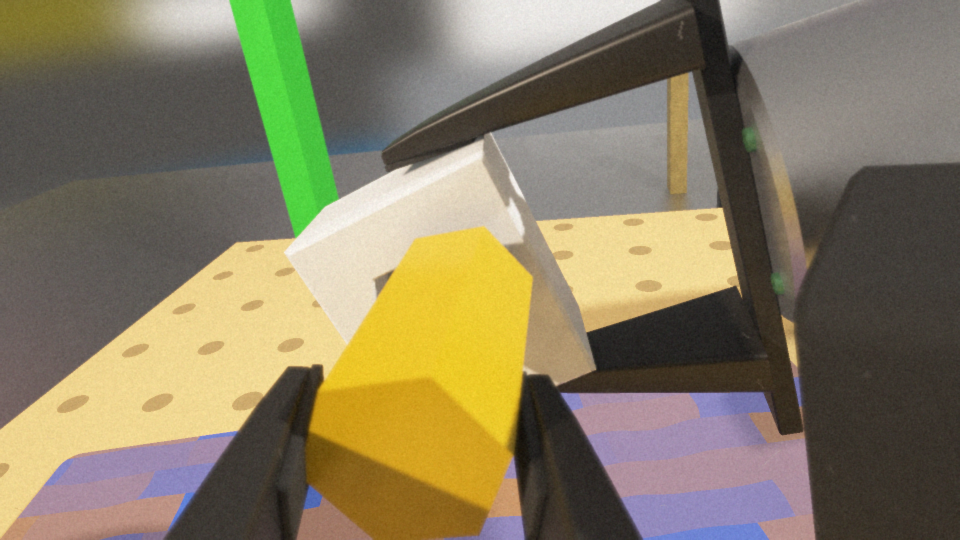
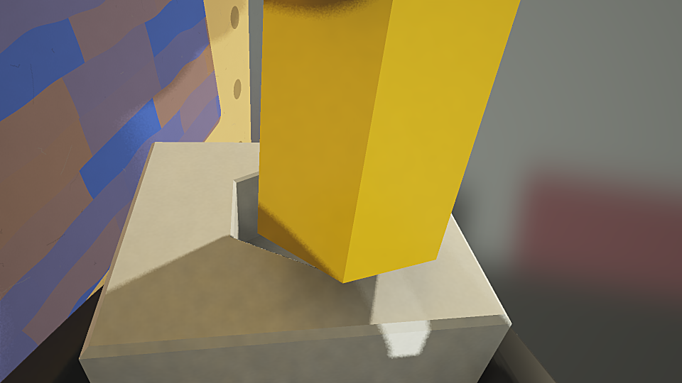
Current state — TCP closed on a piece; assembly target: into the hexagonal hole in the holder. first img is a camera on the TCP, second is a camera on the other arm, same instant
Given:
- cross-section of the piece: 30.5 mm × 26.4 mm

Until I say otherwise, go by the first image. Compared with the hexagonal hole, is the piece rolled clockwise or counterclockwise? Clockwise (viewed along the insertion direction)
clockwise

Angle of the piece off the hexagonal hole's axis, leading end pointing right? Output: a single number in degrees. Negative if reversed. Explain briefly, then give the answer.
Leading end at x=464, y=288
50 mm back along its center line: x=411, y=437
If it were straight, that would be at x=444, y=436
The difference has a component of 32.2 px left
At about 7.03 px/mm, that's 32.2 / 7.03 = 4.6 mm
Its rear end leans asin(4.6 / 50) = 5° that way, so its leading end points right
Answer: 5

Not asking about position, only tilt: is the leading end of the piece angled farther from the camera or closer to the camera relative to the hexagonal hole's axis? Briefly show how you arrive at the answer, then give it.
If it were straight, the piece would be seen about 25° from end-on
It's seen about 27° from end-on
Its rear end leans 27 - 25 = 2° farther from the camera, so its leading end points closer to the camera
Answer: closer

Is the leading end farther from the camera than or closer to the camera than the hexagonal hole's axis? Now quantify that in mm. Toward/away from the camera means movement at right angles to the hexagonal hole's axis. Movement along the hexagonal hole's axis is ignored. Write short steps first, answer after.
The first image: leading end at x=464, y=288, hexagonal hole at x=432, y=313
The second image: leading end at x=349, y=216, hexagonal hole at x=307, y=204
Let g be the gap along the axis, d the offset away from the first image's camera, and s the offset to the right in the first image
s ≈ 6.1 mm
In the first image it looks -6.9 mm out along the axis: 0.47 g + 0.88 d - 0.04 s = -6.9
In the second image it looks -1.4 mm out along the axis: 0.77 g + 0.31 d - 0.56 s = -1.4
Solving: g = 7.2 mm, d = -11.4 mm
Answer: closer, 11.4 mm

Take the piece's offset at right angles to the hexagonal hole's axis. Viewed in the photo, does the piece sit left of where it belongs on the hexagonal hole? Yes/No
No

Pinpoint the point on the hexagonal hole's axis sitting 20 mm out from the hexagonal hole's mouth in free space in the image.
x=422, y=357

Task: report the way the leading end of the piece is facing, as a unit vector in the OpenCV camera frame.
[0.13, -0.40, 0.91]

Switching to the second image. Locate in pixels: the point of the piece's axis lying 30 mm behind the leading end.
x=382, y=21

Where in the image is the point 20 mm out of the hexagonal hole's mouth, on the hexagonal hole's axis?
x=315, y=110

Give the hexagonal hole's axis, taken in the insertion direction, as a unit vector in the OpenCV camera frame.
[-0.10, 0.79, 0.61]

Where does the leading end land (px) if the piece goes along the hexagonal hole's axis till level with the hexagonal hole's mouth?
x=344, y=247

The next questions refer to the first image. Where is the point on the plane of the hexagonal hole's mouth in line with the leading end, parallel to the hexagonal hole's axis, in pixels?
x=465, y=275
